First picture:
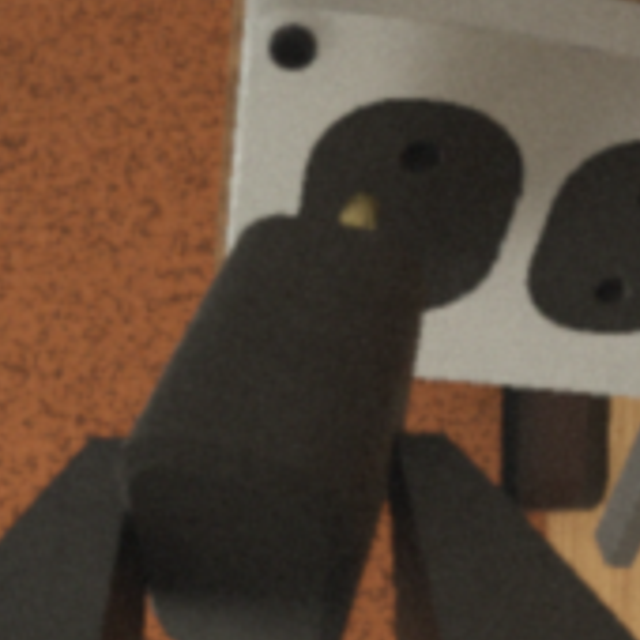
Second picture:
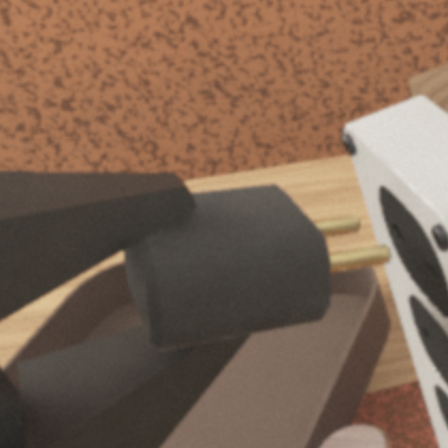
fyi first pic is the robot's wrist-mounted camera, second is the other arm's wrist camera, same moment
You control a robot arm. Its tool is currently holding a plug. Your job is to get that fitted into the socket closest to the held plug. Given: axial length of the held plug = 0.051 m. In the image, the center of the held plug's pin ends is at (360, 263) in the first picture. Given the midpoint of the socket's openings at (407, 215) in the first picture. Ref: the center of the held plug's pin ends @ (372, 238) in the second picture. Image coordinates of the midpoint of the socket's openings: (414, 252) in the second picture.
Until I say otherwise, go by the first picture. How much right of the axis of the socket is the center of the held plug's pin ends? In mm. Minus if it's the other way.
-7.3
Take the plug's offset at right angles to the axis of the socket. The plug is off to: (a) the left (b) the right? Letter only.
a
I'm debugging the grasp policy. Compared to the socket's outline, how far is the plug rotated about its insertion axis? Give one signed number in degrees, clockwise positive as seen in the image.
-6°
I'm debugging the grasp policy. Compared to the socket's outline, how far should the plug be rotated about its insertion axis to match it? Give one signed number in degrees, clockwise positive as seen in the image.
6°
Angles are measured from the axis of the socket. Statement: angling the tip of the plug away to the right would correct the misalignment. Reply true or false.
false
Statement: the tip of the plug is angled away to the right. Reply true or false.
true
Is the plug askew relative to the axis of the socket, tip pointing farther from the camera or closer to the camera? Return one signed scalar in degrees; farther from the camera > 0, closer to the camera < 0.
4
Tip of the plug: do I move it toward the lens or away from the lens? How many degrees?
Toward the lens, 4°
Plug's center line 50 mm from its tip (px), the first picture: (234, 583)
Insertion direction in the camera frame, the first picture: [0.01, -0.82, 0.57]
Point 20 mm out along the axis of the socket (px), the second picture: (336, 288)
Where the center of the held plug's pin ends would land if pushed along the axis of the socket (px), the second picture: (403, 224)
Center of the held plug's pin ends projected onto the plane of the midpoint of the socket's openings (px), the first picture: (355, 227)
